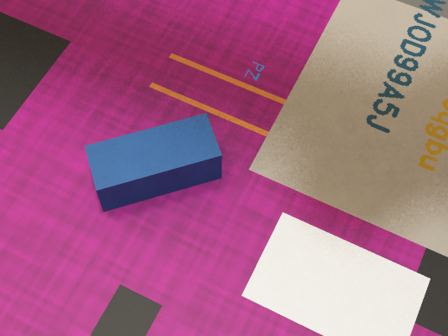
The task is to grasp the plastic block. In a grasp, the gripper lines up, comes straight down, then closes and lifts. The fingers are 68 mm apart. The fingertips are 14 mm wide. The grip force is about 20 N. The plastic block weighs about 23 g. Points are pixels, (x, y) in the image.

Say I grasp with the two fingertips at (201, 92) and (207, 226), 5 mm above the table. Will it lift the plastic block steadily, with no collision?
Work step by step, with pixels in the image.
Way in: clear.
The fingers overlap it by 16 mm from their tips.
Width at the pads: 24 mm
Once gripped, the pads press on it about 5° from head-on.
Weight: about 23 g
Center of mass: (155, 162), 23 mm horizontally from the middle of where it's gripped
The pads can hold that.
Answer: Yes.
